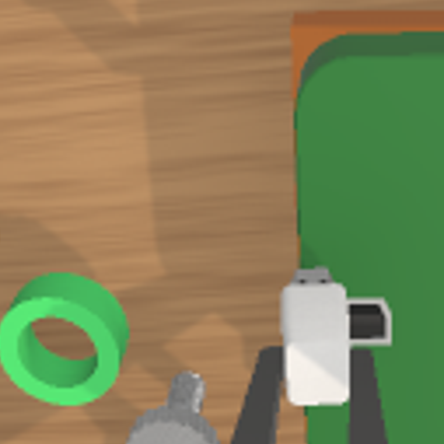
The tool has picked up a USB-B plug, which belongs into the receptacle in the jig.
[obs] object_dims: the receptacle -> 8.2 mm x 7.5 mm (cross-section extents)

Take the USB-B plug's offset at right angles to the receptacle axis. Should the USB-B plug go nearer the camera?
No
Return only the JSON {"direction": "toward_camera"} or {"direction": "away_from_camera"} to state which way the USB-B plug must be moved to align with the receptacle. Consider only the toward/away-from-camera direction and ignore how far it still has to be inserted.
{"direction": "away_from_camera"}
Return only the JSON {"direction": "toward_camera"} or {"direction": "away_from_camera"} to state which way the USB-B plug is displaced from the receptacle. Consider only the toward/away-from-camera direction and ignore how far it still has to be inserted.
{"direction": "toward_camera"}
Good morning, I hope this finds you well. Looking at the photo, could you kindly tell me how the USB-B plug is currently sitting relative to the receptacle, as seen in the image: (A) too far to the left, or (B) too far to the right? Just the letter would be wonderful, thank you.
A
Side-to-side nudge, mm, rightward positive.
9.9 mm
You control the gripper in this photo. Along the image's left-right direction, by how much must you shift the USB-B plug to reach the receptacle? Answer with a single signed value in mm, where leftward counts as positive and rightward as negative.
-9.9 mm
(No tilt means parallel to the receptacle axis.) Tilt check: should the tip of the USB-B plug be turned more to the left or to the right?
right
